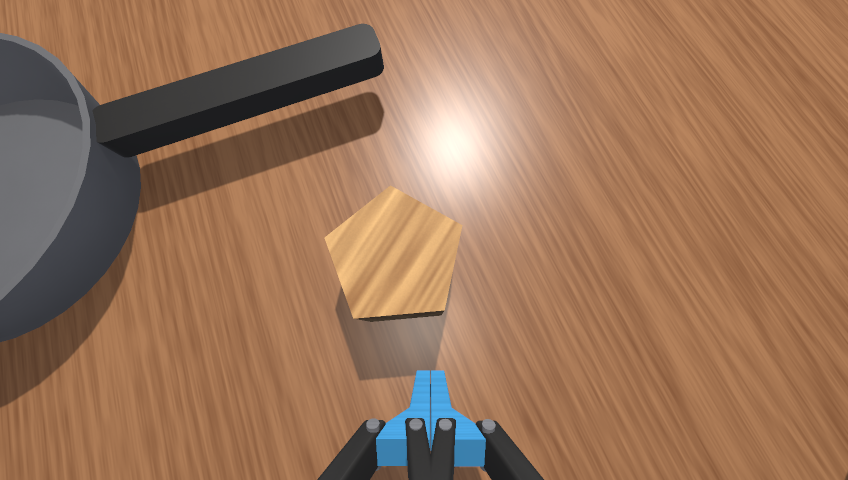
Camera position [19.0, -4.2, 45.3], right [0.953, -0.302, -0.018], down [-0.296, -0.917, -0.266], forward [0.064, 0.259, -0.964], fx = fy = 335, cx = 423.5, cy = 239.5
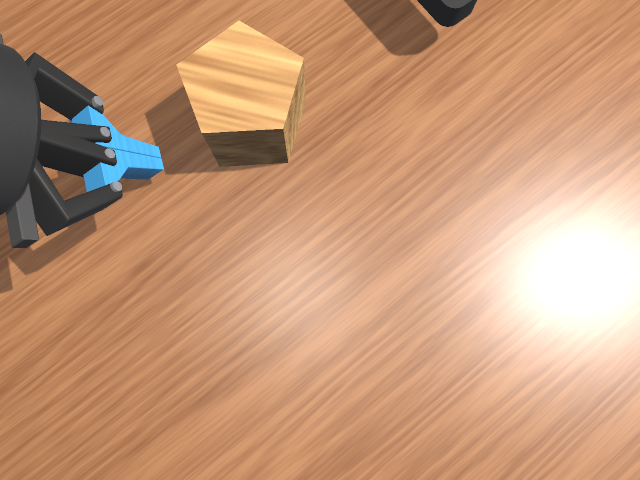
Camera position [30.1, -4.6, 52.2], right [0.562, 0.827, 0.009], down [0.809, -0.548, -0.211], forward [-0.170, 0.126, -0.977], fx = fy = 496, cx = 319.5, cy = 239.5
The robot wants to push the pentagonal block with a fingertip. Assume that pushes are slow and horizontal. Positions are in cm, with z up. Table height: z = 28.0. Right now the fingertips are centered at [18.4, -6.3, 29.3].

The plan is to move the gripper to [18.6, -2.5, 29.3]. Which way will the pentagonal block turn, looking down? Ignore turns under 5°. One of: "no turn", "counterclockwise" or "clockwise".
no turn

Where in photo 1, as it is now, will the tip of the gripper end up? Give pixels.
[411, 299]

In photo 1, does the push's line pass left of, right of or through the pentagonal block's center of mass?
Through it
